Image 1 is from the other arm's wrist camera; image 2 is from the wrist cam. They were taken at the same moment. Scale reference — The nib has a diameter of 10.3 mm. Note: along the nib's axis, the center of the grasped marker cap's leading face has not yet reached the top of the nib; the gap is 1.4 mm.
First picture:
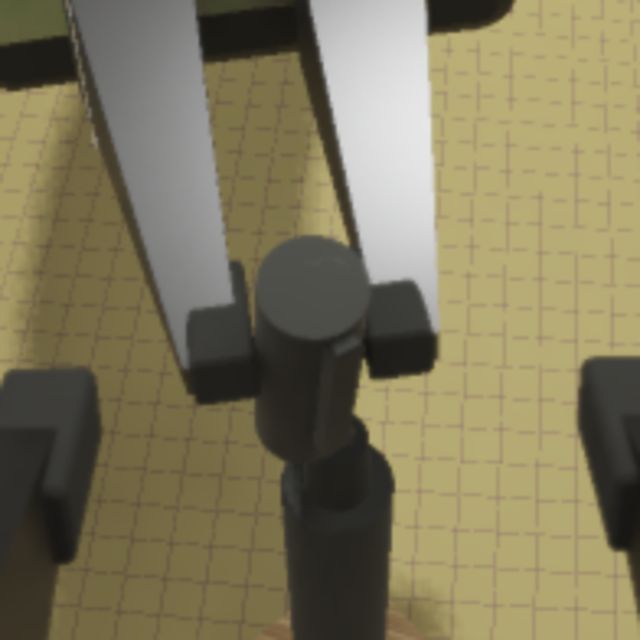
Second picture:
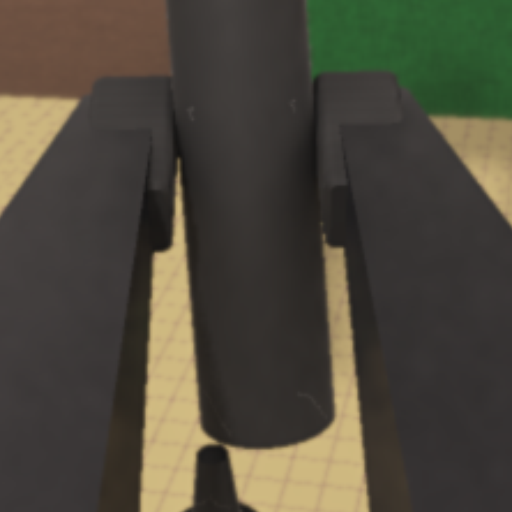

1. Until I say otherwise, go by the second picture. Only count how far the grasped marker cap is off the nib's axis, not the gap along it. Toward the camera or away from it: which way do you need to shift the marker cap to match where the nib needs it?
Toward

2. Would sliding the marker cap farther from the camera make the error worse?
Yes

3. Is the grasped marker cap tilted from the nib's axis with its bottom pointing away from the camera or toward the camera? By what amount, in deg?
toward, 12 deg

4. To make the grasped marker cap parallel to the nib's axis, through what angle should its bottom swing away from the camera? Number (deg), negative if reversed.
+12

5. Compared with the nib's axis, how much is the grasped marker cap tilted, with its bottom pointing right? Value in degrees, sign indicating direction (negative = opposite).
+1
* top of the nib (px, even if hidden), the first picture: [336, 404]
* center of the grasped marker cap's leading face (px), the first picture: [301, 420]
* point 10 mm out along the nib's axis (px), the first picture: [336, 363]
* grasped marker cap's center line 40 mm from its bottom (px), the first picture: [312, 293]
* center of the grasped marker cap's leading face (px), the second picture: [268, 420]
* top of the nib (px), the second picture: [212, 453]
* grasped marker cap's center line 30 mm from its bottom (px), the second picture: [244, 107]
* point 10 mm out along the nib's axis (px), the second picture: [206, 360]
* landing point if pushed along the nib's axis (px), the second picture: [268, 432]
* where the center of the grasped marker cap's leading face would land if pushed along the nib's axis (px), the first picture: [301, 425]

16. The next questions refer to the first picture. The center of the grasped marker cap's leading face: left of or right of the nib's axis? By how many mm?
left, 4.9 mm
